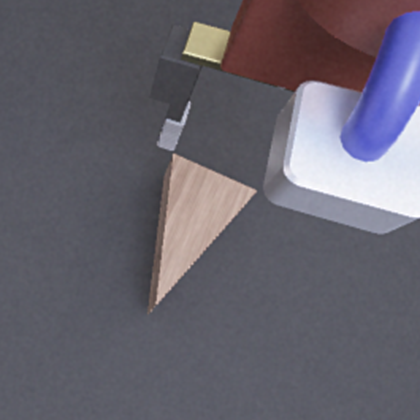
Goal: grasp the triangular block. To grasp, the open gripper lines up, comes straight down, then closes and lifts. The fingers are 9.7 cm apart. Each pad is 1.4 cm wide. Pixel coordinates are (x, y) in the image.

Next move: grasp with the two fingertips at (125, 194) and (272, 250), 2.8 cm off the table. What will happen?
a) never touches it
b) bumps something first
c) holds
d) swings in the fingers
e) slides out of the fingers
c
